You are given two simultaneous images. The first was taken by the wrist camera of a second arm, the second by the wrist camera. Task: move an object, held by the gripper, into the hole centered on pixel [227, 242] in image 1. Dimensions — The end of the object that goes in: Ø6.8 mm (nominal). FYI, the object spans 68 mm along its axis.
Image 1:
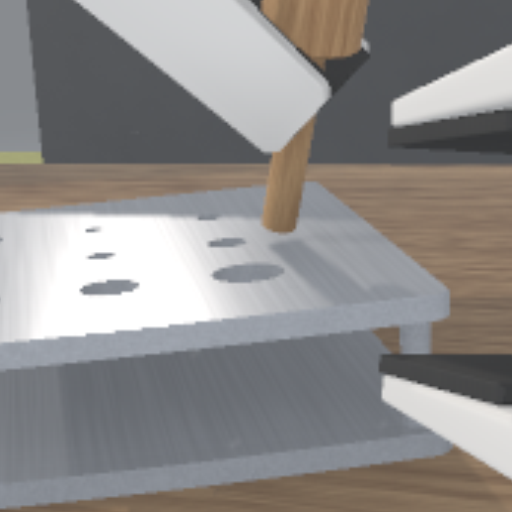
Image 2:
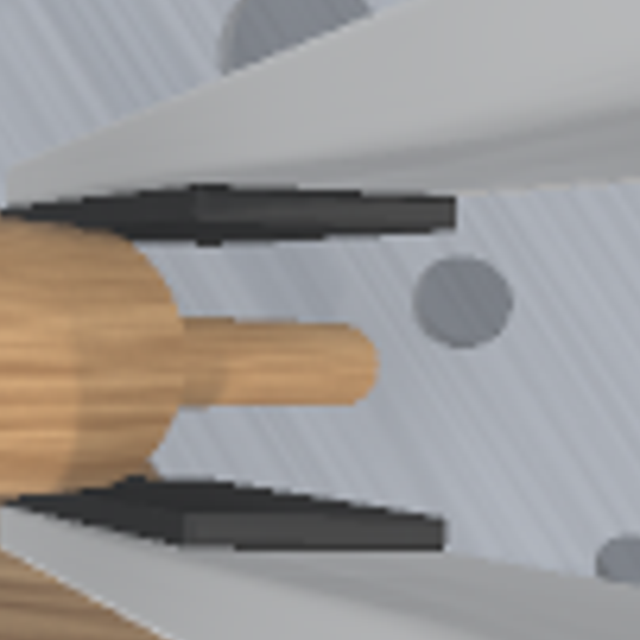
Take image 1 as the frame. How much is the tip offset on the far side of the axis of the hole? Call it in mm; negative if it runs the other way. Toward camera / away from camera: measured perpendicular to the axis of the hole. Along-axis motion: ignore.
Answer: +1.3
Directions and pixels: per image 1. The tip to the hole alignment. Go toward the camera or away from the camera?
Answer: toward
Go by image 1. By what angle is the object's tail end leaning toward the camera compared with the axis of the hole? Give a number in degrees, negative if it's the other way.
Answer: +15
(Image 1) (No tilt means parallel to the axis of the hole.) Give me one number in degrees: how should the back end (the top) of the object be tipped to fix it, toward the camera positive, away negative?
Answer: -15°
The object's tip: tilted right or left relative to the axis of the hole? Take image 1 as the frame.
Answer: left
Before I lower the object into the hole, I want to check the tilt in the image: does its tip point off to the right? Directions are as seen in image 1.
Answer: No
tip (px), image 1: (278, 224)
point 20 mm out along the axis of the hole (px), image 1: (219, 138)
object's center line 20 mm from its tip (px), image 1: (294, 128)
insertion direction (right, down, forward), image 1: [0.09, 0.97, 0.21]
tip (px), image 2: (338, 365)
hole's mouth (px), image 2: (461, 302)
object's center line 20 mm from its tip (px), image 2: (206, 362)
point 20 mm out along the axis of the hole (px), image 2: (416, 341)
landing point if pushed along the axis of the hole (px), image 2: (345, 360)
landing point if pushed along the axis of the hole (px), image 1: (279, 237)
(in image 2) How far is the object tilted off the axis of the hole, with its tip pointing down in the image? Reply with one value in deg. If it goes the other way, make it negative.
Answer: +8
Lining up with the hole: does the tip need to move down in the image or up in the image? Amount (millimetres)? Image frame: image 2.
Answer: 5.6 mm up
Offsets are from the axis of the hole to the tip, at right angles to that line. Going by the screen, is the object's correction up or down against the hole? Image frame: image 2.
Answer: The correction is up on the screen.
